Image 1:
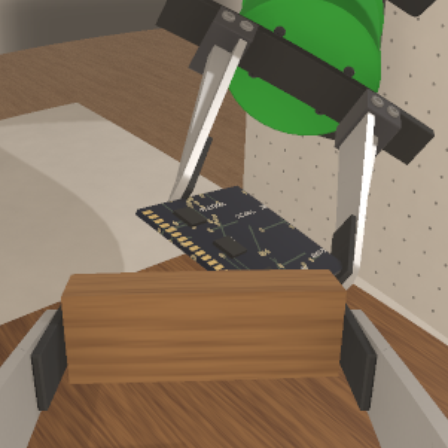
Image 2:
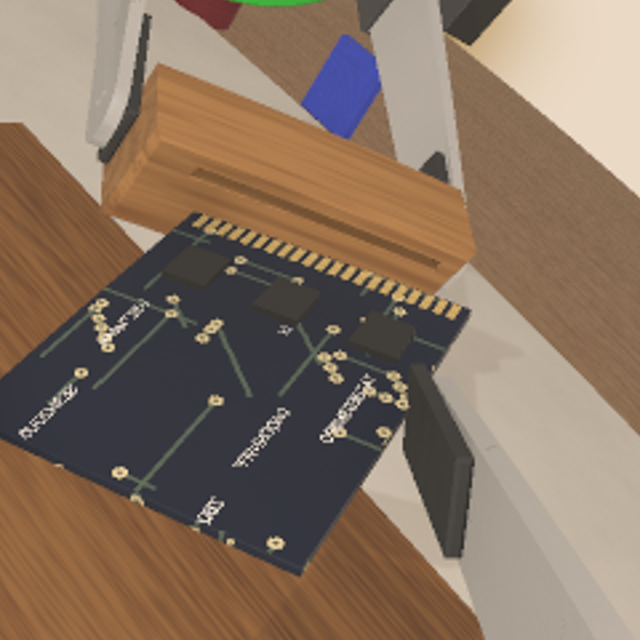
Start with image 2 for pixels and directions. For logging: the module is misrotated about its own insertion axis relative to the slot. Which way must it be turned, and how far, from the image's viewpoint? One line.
clockwise 28.8 degrees
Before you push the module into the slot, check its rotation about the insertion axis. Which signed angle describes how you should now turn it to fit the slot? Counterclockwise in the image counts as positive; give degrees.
-28.8°
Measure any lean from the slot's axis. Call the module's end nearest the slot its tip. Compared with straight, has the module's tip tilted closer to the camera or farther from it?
Farther from the camera.
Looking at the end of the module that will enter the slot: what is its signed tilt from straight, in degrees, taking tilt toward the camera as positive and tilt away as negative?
-21.5°
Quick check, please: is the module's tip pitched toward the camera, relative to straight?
No
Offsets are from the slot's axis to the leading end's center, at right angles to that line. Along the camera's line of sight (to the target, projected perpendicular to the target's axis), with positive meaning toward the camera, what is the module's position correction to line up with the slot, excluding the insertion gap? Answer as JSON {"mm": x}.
{"mm": -3.7}
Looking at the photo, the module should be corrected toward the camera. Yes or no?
No
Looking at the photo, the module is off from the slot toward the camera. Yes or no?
Yes
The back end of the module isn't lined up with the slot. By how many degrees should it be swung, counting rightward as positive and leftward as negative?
+27.7°
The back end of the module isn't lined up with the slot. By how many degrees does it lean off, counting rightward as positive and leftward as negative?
-27.7°
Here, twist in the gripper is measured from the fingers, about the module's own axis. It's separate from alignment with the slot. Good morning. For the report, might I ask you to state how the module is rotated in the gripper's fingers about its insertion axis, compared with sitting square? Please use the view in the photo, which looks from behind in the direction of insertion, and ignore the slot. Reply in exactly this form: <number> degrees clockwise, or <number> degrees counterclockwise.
2.9 degrees clockwise
